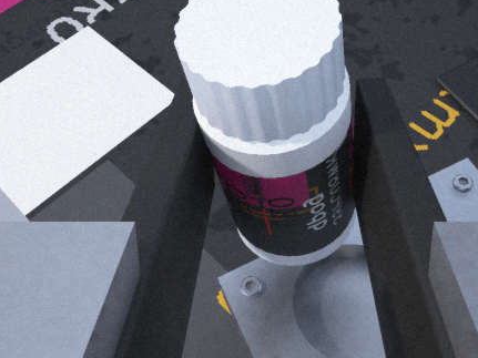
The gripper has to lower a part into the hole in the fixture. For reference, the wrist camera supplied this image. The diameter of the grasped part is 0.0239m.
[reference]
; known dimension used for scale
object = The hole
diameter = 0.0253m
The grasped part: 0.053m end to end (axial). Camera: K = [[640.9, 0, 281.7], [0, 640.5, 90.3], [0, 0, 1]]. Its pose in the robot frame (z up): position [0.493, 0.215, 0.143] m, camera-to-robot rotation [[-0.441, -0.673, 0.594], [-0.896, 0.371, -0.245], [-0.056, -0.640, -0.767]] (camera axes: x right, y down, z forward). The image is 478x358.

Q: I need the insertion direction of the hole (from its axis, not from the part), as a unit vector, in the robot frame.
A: [0.00, 0.00, -1.00]

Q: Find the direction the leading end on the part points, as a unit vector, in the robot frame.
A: [-0.02, -0.06, -1.00]

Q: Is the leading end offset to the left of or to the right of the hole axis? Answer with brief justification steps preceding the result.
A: Leading end at (296, 212), hole at (353, 300)
Gap along the axis ≈ 17.2 mm
Pushed straight in, it lands at (299, 251)
Its miss has a component of 54.2 px to the left
Scale that way ≈ 4.72 px/mm
Offset = 54.2 / 4.72 = 11.5 mm
Final answer: left

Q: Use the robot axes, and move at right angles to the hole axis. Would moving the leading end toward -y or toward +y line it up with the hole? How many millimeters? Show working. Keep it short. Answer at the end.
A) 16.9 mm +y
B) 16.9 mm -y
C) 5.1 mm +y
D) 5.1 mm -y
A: Move to the right ≈ 11.5 mm, along [-0.47, -0.88, 0.00]
Move away from the viewer ≈ -10.7 mm, along [0.88, -0.47, 0.00]
y: 11.5 × -0.88 + -10.7 × -0.47 = -5.1 mm
Final answer: D

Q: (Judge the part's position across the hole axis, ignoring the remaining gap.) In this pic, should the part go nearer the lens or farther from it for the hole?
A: Nearer

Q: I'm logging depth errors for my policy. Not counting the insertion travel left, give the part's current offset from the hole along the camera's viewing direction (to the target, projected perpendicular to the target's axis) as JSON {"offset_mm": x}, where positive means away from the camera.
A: {"offset_mm": 10.7}

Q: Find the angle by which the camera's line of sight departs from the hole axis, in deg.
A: 22
